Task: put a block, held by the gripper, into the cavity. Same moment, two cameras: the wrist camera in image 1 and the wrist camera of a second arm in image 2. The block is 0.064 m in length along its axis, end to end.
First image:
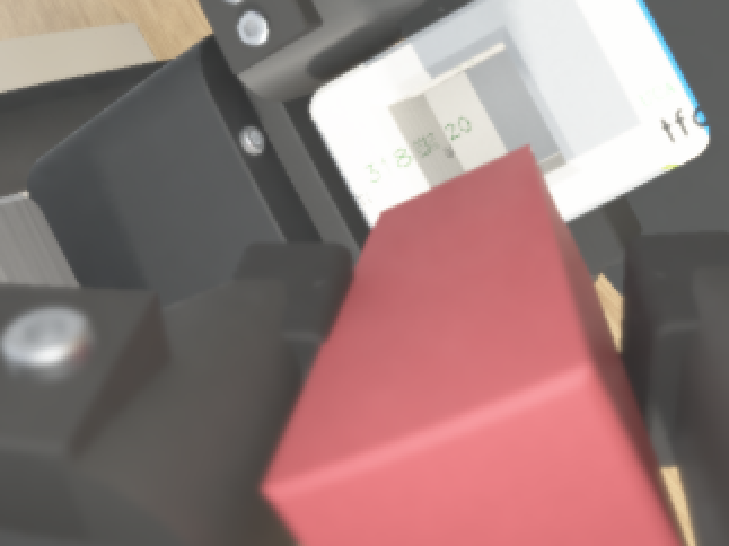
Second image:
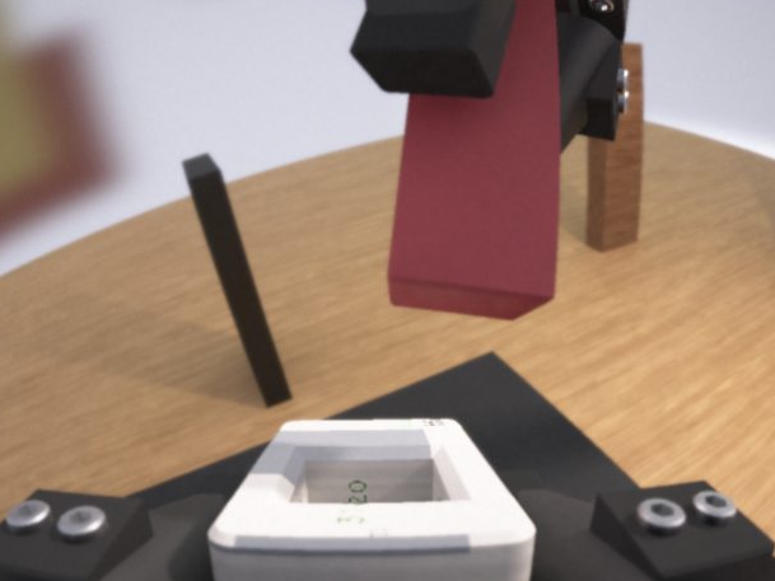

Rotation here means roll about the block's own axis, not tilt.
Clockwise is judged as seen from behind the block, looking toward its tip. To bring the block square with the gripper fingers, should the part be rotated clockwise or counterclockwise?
Clockwise

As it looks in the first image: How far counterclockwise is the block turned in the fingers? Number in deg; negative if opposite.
23.6
